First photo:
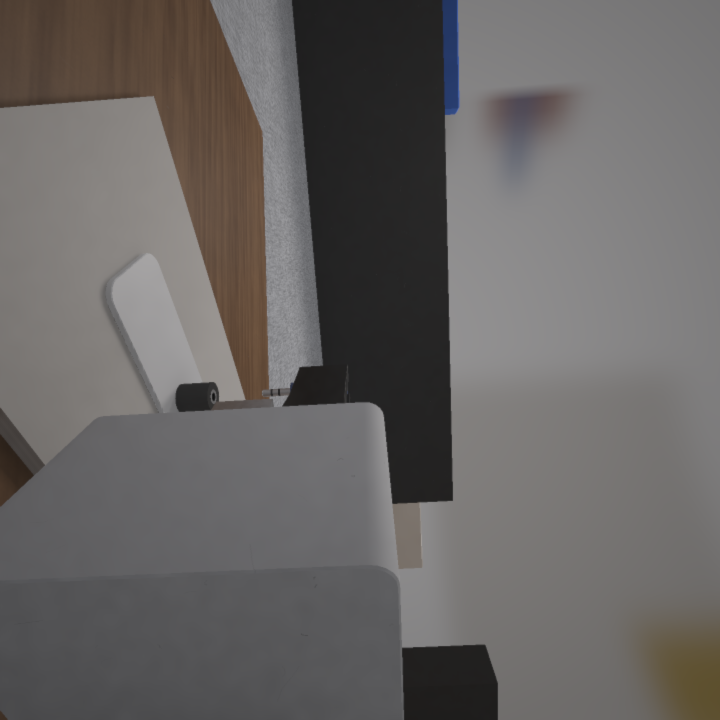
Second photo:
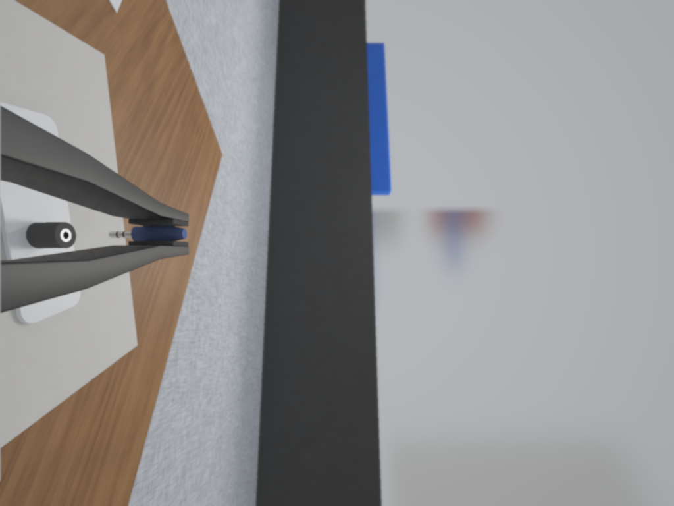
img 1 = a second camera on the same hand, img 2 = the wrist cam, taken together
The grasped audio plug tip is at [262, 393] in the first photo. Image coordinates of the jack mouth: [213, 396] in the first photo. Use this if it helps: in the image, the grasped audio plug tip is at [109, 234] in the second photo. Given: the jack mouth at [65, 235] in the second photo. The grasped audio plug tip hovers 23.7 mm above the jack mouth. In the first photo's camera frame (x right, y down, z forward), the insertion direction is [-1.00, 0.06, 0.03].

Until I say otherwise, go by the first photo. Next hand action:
It's lined up and straight, so slide it straight in.
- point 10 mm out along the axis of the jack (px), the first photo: [234, 395]
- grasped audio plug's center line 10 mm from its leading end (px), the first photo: [283, 392]
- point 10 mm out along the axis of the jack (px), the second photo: [84, 235]
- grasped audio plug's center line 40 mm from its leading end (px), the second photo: [184, 233]
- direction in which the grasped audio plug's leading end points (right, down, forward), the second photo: [-1.00, 0.01, 0.00]
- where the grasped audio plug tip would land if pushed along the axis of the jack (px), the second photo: [66, 234]
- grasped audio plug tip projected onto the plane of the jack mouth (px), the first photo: [213, 396]
